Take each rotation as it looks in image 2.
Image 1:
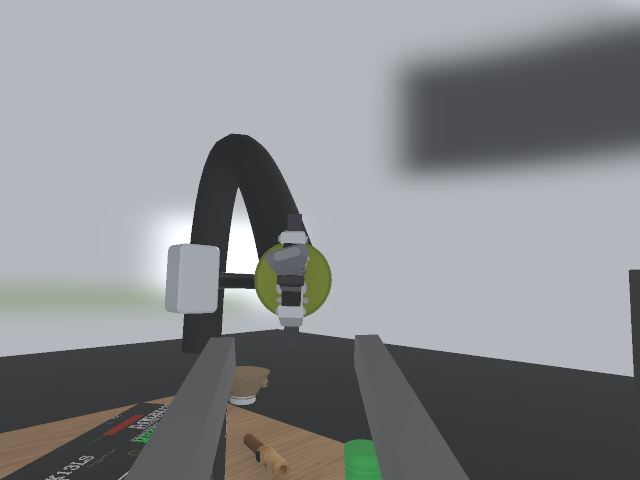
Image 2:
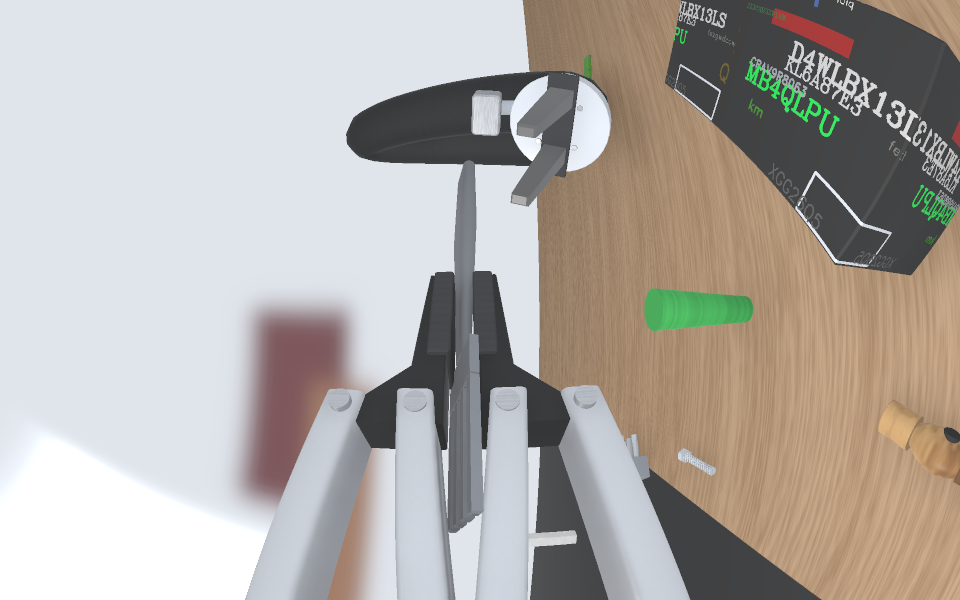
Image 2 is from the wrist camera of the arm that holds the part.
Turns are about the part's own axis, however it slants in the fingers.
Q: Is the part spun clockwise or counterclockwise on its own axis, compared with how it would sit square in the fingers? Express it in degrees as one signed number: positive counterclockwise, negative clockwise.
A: -16
